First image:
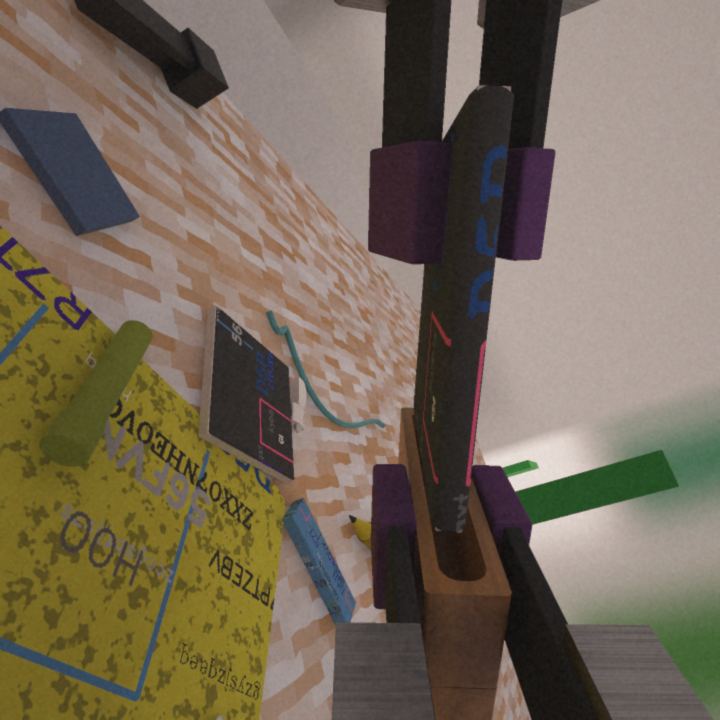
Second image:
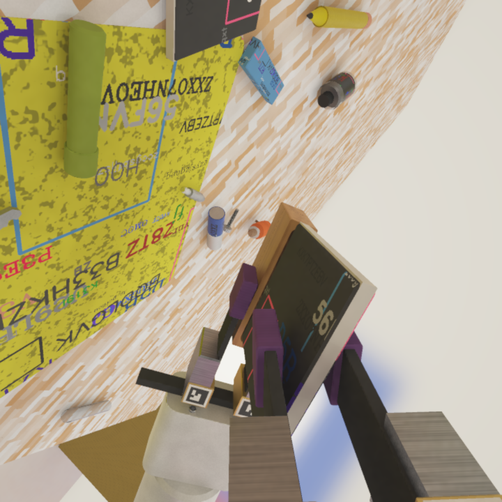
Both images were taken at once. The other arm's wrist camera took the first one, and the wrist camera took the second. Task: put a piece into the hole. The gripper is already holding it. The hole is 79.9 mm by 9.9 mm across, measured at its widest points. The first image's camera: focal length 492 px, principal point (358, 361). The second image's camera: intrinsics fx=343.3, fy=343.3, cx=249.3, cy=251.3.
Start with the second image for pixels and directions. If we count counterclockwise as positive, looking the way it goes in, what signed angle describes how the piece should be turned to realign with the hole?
2°
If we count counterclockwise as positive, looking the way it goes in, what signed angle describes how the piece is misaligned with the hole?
-2°
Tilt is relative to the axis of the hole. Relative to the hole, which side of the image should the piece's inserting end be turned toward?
Right
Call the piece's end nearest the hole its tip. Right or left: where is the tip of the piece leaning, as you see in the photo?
left
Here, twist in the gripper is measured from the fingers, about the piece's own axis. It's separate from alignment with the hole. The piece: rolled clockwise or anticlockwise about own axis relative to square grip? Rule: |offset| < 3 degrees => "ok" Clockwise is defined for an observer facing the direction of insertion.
Clockwise
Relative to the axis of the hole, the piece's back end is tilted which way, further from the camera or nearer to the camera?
Nearer
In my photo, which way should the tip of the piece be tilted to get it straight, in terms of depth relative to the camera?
Toward the camera
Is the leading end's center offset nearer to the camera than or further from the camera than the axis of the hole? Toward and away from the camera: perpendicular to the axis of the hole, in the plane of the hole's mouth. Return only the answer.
Nearer
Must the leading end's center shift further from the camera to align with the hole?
Yes
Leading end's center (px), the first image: (432, 453)
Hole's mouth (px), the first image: (439, 473)
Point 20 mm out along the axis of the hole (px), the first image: (445, 406)
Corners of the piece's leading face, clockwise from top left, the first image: (415, 407), (431, 408), (462, 532), (435, 530)
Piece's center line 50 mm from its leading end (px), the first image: (448, 275)
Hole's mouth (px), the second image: (272, 290)
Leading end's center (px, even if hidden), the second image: (273, 284)
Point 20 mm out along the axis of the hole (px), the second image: (275, 308)
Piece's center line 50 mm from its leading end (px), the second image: (291, 330)
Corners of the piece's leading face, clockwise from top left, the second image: (299, 223), (308, 227), (251, 340), (242, 337)
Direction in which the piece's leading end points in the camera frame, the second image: [-0.09, -0.30, 0.95]
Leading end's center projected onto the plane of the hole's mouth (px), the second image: (273, 282)
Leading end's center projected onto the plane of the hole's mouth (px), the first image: (432, 463)
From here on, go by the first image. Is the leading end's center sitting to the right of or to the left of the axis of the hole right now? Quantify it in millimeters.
Left, 2.3 mm
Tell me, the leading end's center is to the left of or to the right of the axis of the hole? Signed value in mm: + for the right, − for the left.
-2.3
